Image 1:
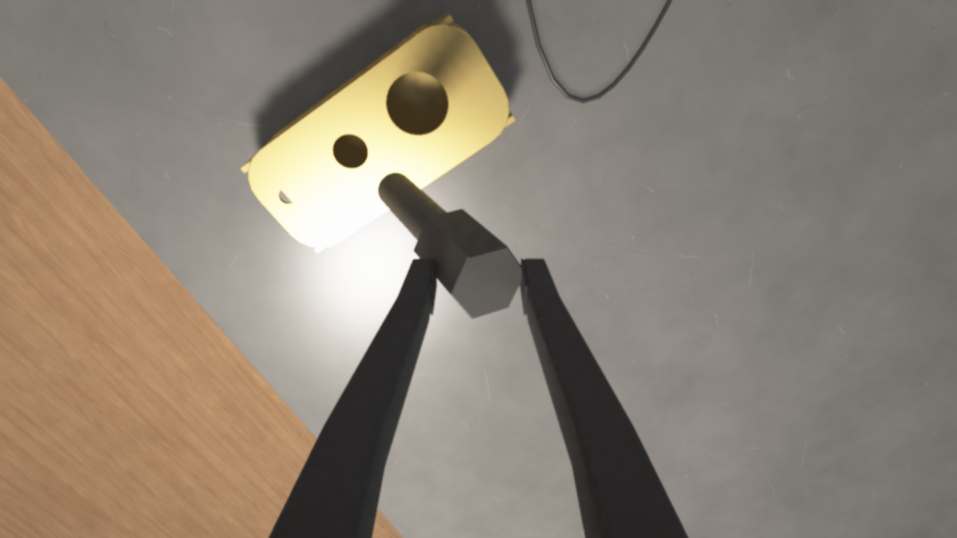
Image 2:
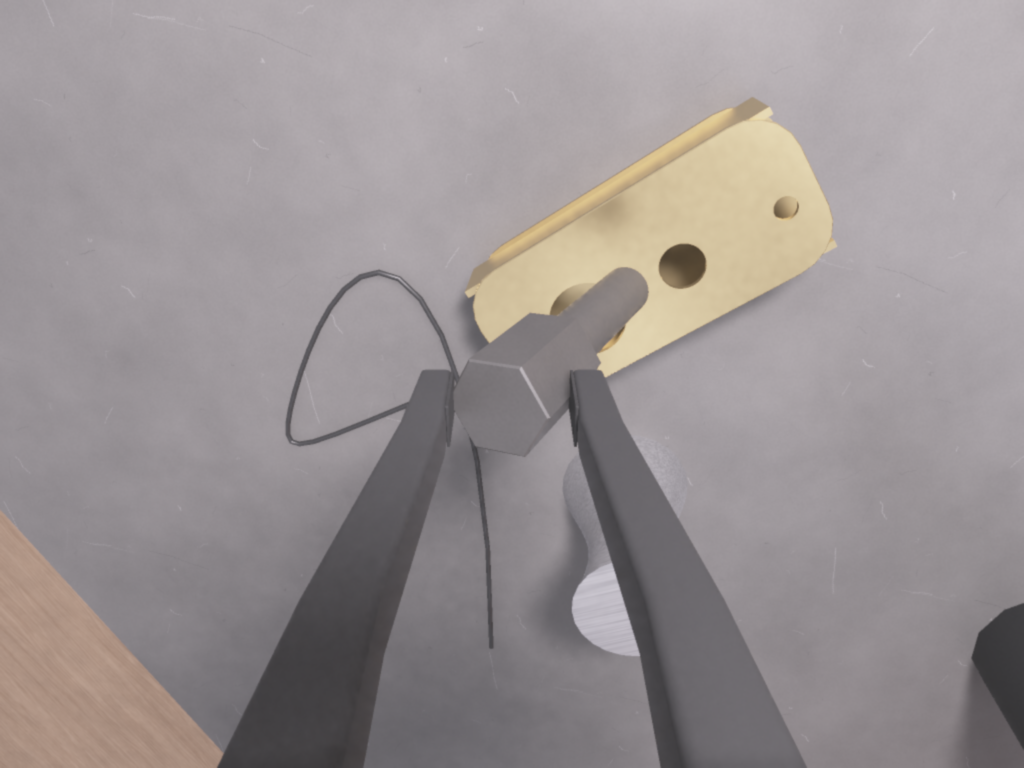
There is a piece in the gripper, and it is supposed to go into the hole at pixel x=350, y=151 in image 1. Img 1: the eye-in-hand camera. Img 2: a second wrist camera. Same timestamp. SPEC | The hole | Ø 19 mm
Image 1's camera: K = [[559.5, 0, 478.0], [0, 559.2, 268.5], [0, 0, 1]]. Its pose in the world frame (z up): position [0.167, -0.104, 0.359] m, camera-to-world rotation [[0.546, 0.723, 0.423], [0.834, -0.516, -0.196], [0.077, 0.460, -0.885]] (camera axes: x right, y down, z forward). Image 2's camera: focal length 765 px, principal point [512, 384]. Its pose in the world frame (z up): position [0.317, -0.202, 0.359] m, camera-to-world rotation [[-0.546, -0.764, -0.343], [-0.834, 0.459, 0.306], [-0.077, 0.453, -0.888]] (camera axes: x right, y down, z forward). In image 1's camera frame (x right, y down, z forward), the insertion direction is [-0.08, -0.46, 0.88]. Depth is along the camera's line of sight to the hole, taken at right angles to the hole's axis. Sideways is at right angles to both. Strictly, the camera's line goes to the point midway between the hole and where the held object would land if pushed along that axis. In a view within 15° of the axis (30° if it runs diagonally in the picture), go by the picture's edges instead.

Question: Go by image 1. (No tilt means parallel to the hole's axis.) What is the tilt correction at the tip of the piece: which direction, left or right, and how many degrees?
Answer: Right, 20.5°

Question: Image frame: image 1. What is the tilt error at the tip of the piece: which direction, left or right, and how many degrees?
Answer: Left, 20.5°
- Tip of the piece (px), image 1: [394, 189]
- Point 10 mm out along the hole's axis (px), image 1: [347, 156]
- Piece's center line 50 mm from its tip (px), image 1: [434, 229]
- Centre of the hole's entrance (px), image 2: [682, 266]
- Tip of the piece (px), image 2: [625, 290]
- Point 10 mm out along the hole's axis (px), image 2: [685, 274]
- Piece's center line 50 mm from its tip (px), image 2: [571, 340]
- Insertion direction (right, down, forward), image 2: [0.08, -0.45, 0.89]
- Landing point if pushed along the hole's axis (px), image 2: [619, 250]
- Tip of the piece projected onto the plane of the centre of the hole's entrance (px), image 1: [399, 161]

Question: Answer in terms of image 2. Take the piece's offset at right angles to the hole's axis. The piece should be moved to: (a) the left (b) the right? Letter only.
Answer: b
